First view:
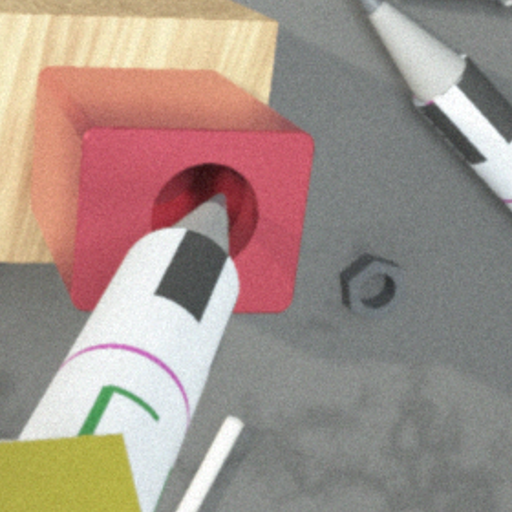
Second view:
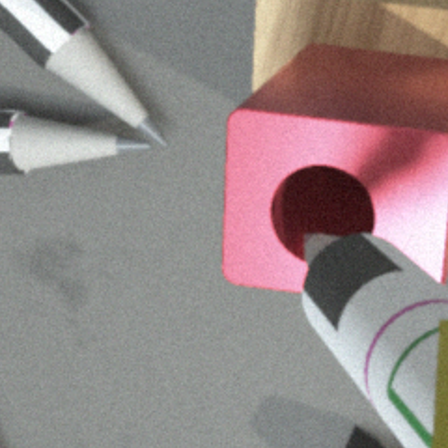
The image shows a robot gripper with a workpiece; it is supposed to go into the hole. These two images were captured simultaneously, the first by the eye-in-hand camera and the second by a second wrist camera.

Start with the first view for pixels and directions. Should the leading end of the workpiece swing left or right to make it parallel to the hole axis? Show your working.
Leading end at (220,198)
50 mm back along its center line: (161,320)
If it were straight, that would be at (309,289)
The difference has a component of 137.4 px left
At about 7.03 px/mm, that's 137.4 / 7.03 = 19.5 mm
Its rear end leans asin(19.5 / 50) = 23° that way, so its leading end points right
Final answer: Left
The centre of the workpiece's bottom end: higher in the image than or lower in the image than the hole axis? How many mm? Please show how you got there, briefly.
Leading end at (220,198), hole at (204,217)
Gap along the axis ≈ 1.6 mm
Pushed straight in, it lands at (218,196)
Its miss has a component of 21.1 px up in the image
Scale that way ≈ 5.66 px/mm
Offset = 21.1 / 5.66 = 3.7 mm
Final answer: 3.7 mm higher
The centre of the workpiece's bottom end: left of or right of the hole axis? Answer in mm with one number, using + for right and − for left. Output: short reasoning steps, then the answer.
Leading end at (220,198), hole at (204,217)
Gap along the axis ≈ 1.6 mm
Pushed straight in, it lands at (218,196)
Its miss has a component of 11.9 px right
Scale that way ≈ 5.65 px/mm
Offset = 11.9 / 5.65 = 2.1 mm
Final answer: 2.1
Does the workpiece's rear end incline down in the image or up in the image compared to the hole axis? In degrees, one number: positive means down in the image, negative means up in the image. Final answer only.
6
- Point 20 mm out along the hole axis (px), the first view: (234,250)
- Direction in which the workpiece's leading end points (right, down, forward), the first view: [0.32, -0.49, 0.81]
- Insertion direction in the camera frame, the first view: [-0.08, -0.42, 0.90]
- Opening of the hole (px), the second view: (322,216)
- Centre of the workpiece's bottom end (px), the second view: (308,237)
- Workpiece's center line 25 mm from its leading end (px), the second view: (341,271)
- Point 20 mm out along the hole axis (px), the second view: (299,252)
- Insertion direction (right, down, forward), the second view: [0.09, -0.37, 0.93]
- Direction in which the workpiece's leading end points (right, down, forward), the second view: [-0.31, -0.27, 0.91]
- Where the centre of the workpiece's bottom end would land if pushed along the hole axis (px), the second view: (310,235)
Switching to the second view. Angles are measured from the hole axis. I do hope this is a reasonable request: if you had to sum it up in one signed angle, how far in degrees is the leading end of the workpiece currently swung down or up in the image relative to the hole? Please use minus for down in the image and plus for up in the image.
-5°
